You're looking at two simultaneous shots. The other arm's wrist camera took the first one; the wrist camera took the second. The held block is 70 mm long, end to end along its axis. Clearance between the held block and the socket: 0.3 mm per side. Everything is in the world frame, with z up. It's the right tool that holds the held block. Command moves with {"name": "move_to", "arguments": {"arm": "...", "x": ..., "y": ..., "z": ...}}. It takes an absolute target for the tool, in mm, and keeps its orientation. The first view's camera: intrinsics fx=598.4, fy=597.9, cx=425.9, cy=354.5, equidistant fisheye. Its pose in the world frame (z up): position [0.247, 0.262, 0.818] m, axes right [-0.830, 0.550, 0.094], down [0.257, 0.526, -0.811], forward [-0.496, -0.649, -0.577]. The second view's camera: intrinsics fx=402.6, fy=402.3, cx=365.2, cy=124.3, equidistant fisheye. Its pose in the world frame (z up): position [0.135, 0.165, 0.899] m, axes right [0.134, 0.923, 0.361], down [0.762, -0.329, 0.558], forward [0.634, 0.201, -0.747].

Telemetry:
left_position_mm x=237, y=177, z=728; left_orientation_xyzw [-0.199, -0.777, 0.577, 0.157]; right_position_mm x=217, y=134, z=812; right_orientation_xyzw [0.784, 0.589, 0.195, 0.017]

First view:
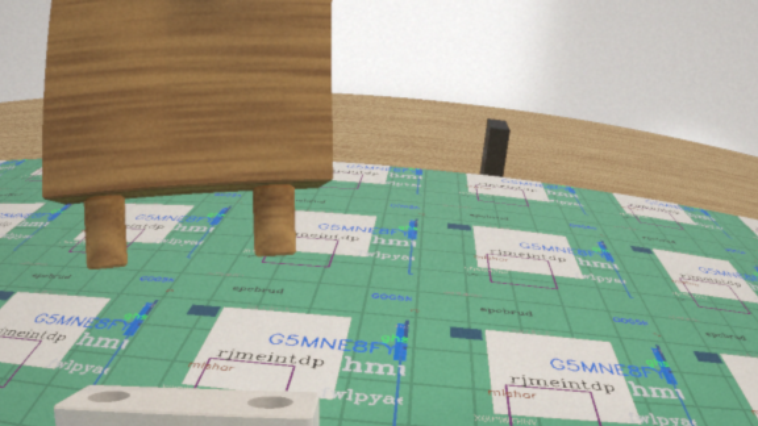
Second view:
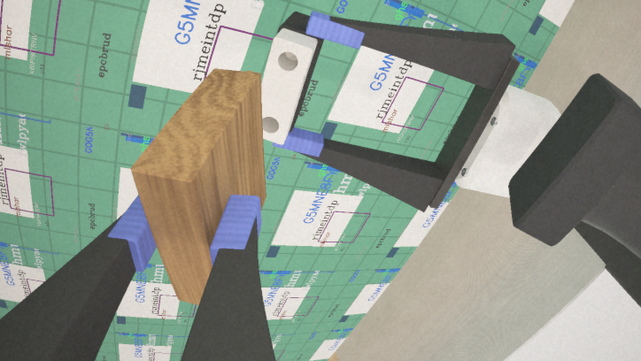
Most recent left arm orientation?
[-0.199, -0.777, 0.577, 0.157]

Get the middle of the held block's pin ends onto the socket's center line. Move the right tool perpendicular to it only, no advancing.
{"name": "move_to", "arguments": {"arm": "right", "x": 219, "y": 137, "z": 814}}
